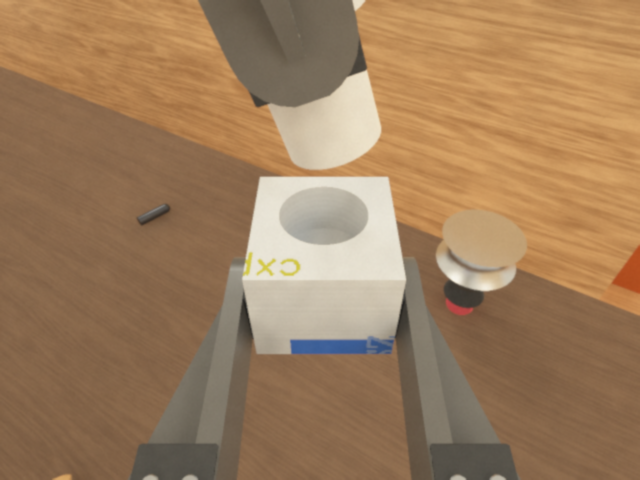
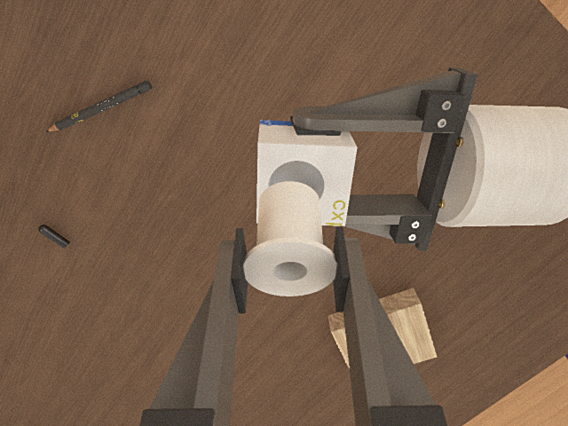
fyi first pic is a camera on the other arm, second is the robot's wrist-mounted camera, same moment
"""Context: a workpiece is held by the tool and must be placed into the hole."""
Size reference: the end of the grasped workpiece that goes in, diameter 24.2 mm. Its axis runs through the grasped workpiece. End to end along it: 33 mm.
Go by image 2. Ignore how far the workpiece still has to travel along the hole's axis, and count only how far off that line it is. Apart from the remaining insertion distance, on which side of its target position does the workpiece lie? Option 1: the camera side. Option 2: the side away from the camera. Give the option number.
1
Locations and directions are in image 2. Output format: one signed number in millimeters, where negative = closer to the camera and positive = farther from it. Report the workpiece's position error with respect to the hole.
-3
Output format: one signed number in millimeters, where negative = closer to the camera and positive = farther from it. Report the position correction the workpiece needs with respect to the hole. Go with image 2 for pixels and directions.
3
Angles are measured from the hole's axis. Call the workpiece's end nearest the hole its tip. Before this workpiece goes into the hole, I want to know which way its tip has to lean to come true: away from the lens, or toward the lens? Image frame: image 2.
Away from the lens
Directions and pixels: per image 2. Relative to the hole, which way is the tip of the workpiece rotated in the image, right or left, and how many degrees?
Right, 3 degrees
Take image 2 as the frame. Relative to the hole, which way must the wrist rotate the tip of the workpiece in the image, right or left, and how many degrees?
Left, 3 degrees
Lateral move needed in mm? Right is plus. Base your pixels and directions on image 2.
4 mm
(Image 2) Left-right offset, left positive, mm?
4 mm
